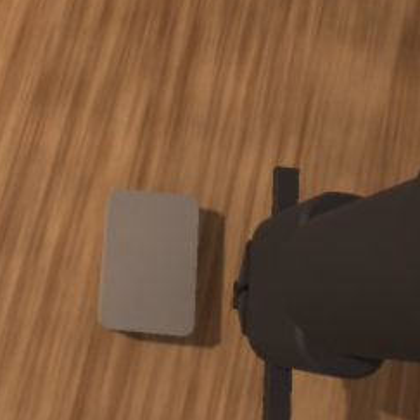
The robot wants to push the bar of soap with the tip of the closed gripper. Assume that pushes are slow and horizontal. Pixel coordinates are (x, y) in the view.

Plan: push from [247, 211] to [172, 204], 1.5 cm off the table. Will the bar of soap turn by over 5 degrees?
Yes
